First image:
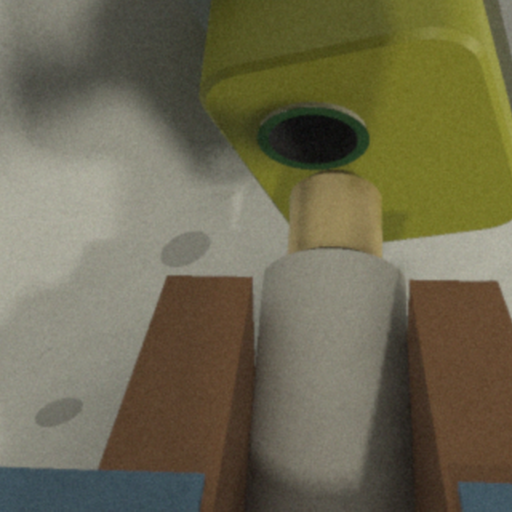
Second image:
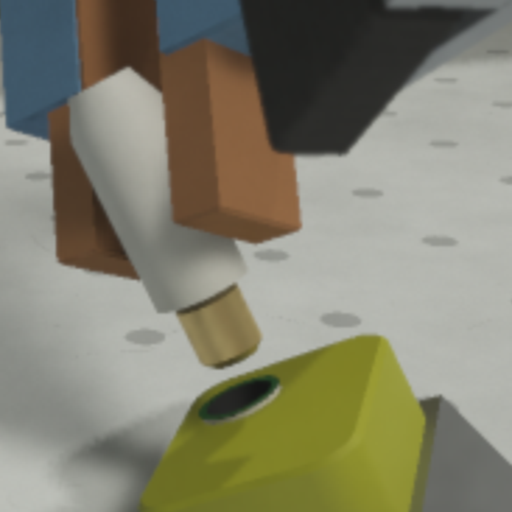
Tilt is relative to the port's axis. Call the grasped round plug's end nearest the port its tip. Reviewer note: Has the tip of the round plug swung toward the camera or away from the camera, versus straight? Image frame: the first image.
The tip has swung 2° away from the camera.
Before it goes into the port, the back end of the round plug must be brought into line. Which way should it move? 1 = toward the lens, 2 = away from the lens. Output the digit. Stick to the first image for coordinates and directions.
2
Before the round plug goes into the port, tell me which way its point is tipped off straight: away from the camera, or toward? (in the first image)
Away
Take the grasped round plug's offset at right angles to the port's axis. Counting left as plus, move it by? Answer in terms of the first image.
3.2 mm
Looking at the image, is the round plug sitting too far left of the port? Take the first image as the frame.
No
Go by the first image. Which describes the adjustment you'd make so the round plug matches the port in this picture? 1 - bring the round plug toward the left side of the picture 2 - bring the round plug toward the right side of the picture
1
